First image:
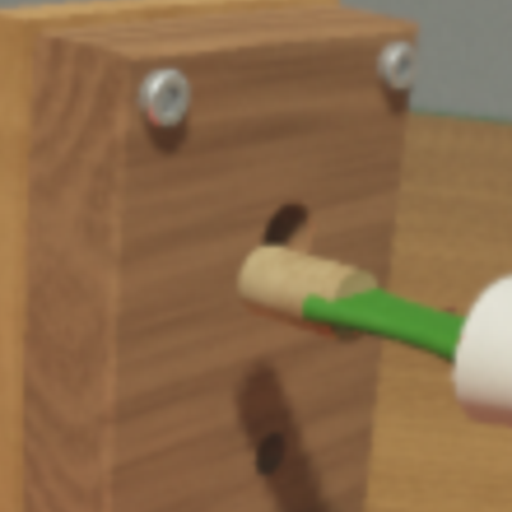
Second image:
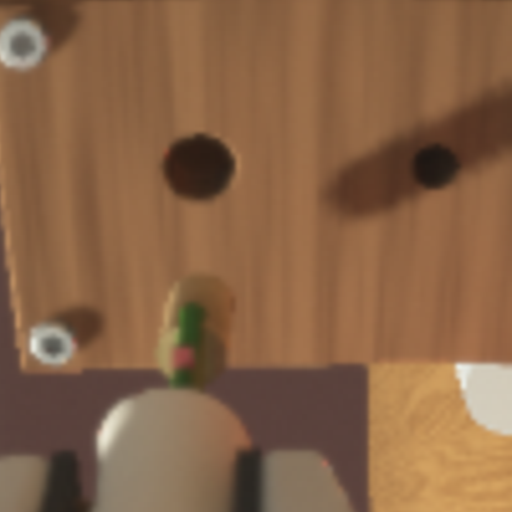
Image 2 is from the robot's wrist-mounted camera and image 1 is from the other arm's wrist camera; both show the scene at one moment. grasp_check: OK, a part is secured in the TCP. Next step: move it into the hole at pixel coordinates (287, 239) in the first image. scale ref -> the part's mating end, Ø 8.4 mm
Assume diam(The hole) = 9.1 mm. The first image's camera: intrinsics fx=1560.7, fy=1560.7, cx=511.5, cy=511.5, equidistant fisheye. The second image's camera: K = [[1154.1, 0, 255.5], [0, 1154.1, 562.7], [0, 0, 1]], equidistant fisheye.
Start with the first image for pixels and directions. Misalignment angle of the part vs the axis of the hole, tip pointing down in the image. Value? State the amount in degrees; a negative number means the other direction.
2
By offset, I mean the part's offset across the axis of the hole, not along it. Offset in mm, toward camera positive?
13.7 mm
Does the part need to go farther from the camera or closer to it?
Farther from the camera, by 13.7 mm.
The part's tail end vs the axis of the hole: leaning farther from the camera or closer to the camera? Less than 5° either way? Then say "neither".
neither
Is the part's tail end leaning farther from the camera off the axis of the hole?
no
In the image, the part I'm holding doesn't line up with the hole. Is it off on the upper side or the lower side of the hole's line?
lower
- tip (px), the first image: x=262, y=279
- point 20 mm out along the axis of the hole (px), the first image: x=410, y=280
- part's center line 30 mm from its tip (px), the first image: x=466, y=340
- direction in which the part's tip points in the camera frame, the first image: [-0.81, -0.30, 0.50]
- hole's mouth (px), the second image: x=200, y=167
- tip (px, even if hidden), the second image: x=202, y=300
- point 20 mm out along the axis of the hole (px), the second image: x=195, y=225
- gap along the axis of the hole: 9.3 mm
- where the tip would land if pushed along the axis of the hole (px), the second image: x=204, y=271
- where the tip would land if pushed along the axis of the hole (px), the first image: x=206, y=259
